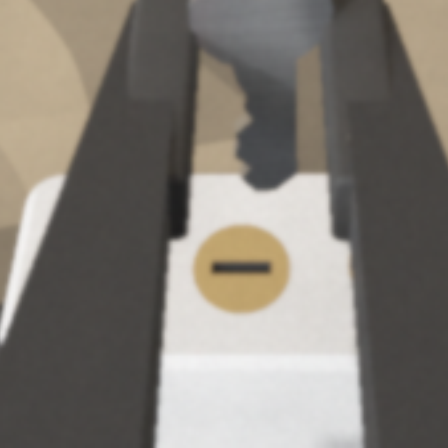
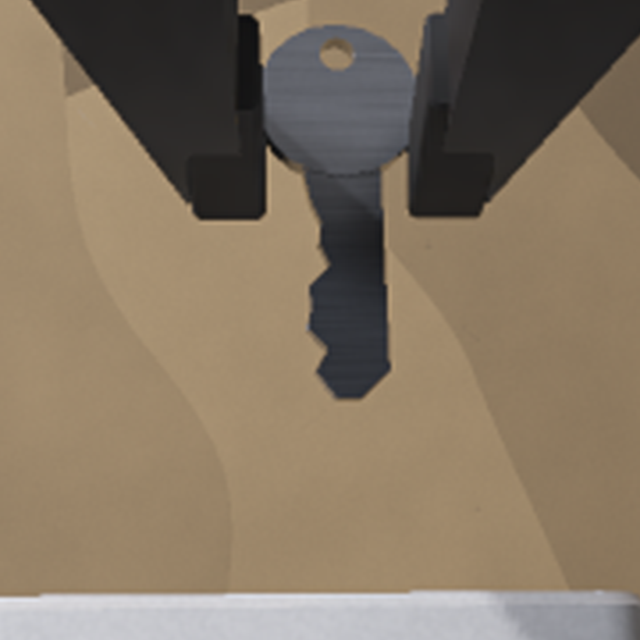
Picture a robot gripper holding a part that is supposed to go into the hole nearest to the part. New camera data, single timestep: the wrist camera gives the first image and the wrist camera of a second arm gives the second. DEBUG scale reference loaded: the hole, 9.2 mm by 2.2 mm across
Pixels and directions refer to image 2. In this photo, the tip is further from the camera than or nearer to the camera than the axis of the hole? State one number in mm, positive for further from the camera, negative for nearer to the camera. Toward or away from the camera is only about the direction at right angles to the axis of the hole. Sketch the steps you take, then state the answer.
Image 2: tip at (348, 400), hole at (316, 608)
Image 1: tip at (265, 186), hole at (241, 267)
Let g be the gap along the axis, d the offset away from image 2's camera, and s the offset to the right in image 2
s ≈ 3.8 mm
In image 2 it looks 21.4 mm out along the axis: 0.99 g - 0.1 d = 21.4
In image 1 it looks 10.1 mm out along the axis: 0.58 g + 0.81 d - 0.04 s = 10.1
Solving: g = 21.4 mm, d = -2.6 mm
Answer: -2.6
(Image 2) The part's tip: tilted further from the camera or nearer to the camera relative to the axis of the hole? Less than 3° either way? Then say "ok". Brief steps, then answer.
Tip at (348, 400)
30 mm back along its center line: (338, 136)
If it were straight, that would be at (342, 138)
The difference has a component of 2.1 px nearer to the camera
At about 3.43 px/mm, that's 2.1 / 3.43 = 0.6 mm
Its back end leans asin(0.6 / 30) = 1° that way, so its tip points further from the camera
Answer: ok
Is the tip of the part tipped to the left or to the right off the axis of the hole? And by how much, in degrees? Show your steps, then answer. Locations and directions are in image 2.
Tip at (348, 400)
30 mm back along its center line: (338, 136)
If it were straight, that would be at (342, 138)
The difference has a component of 3.4 px to the left
At about 8.92 px/mm, that's 3.4 / 8.92 = 0.4 mm
Its back end leans asin(0.4 / 30) = 1° that way, so its tip points to the right
Answer: right, 1°
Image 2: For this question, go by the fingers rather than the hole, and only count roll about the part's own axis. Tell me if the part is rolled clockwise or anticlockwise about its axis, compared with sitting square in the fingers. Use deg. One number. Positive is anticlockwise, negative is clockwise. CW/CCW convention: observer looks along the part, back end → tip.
6
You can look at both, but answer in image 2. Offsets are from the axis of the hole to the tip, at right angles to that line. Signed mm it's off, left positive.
-3.8 mm
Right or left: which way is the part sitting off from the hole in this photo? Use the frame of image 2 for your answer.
right
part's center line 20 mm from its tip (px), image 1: (262, 85)
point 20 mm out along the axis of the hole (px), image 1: (239, 176)
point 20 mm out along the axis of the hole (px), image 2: (313, 417)
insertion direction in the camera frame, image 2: [0.01, 0.94, -0.34]
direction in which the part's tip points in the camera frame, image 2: [0.02, 0.95, -0.32]
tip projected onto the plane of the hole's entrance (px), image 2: (353, 605)
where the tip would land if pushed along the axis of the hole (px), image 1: (266, 283)
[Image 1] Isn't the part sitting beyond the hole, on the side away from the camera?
No
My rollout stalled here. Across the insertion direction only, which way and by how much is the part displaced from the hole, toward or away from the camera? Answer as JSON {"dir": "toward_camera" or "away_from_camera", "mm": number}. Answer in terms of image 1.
{"dir": "toward_camera", "mm": 2.7}
